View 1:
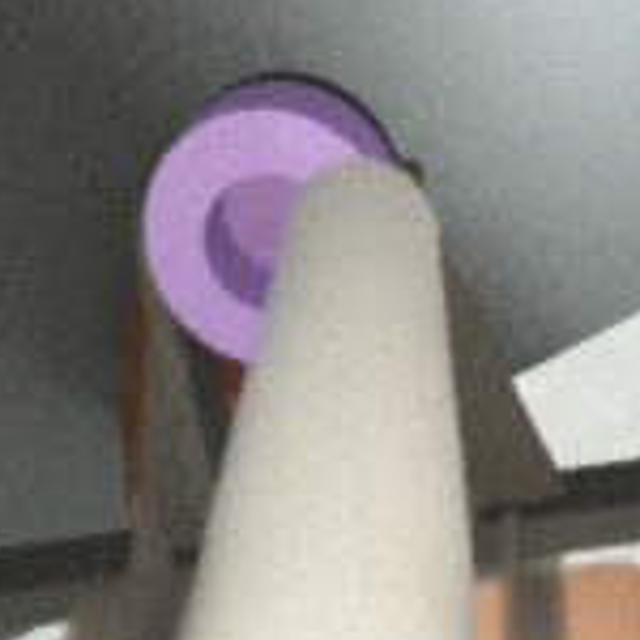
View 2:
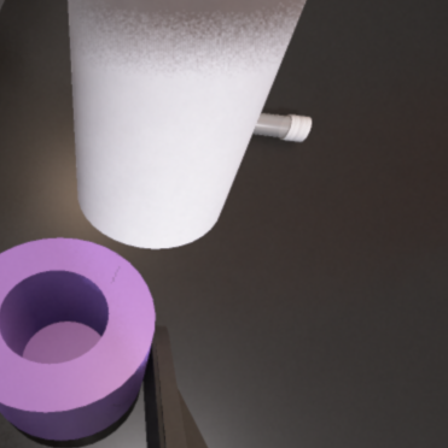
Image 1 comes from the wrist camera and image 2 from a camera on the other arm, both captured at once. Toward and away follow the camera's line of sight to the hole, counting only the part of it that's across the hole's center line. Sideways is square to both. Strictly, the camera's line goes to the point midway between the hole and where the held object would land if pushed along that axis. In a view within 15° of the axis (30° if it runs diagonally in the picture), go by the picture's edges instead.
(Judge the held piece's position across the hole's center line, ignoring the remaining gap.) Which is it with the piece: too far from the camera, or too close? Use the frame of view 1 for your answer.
Too close to the camera, 9.8 mm.
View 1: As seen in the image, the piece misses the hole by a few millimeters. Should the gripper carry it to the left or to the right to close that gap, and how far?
To the left, 8.8 mm
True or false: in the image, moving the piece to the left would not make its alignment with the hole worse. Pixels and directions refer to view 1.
True
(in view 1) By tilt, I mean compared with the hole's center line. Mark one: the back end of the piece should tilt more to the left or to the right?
left
